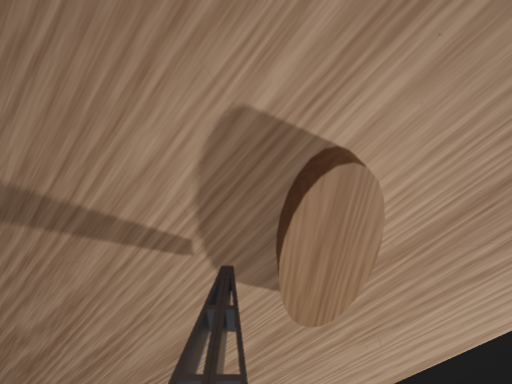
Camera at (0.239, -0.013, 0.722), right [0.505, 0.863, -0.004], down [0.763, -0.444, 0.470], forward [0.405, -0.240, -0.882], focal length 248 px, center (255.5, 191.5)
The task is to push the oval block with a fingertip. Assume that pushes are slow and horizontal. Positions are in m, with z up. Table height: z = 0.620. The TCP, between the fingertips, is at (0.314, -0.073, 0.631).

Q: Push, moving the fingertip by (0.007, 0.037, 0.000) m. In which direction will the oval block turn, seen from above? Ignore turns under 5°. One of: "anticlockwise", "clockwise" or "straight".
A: straight

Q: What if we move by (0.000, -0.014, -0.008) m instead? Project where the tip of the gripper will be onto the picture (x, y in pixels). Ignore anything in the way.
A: (208, 271)
